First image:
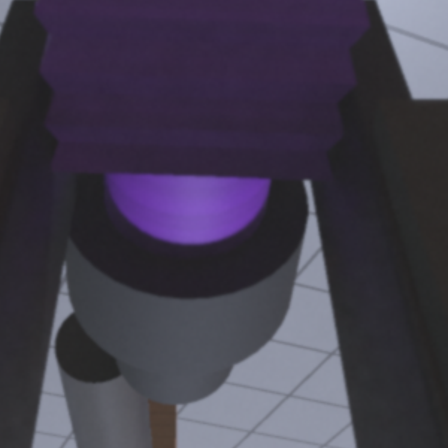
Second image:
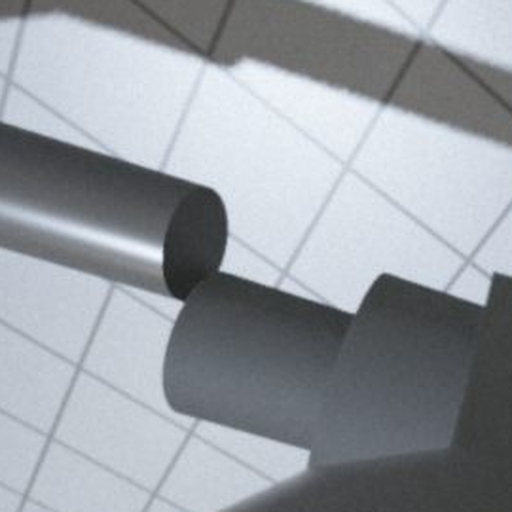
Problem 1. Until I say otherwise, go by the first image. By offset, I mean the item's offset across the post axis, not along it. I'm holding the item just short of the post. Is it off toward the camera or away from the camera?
It's off toward the camera.

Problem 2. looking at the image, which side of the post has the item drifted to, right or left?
right

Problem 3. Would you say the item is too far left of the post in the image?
No

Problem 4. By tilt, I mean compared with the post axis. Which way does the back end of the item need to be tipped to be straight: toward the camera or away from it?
The back end needs to be tipped toward the camera.

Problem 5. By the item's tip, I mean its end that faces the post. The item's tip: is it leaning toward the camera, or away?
toward

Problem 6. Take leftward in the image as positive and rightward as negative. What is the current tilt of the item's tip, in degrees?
4°
